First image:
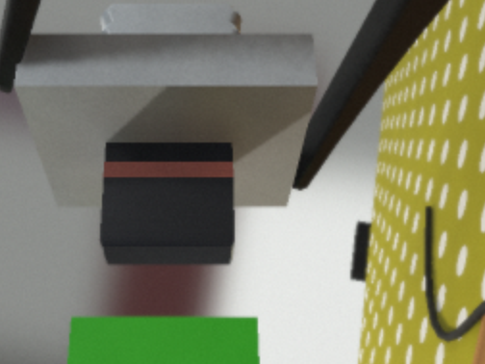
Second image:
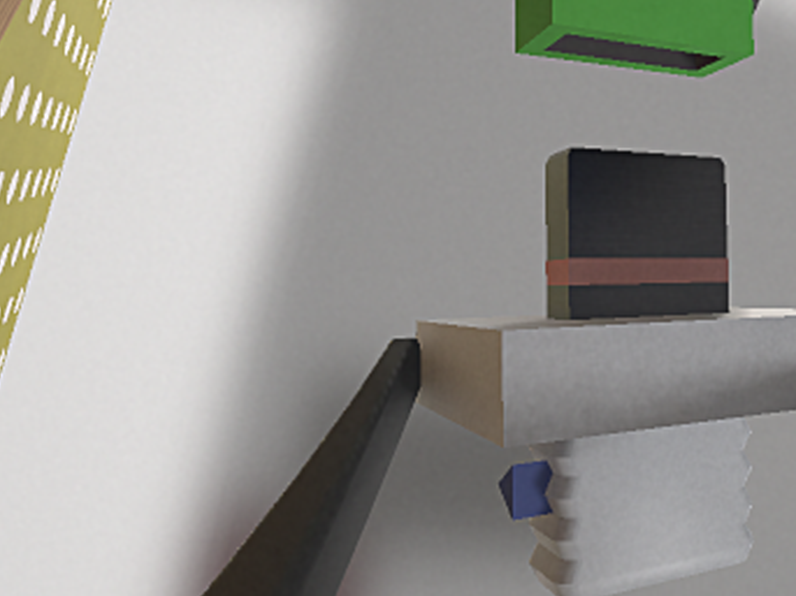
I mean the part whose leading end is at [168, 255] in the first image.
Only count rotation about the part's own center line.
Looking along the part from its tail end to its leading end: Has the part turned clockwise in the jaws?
yes
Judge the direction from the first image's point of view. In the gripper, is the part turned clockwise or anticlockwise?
anticlockwise
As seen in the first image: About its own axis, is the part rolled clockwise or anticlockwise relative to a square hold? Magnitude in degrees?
anticlockwise, 30 deg
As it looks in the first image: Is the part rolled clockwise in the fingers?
no
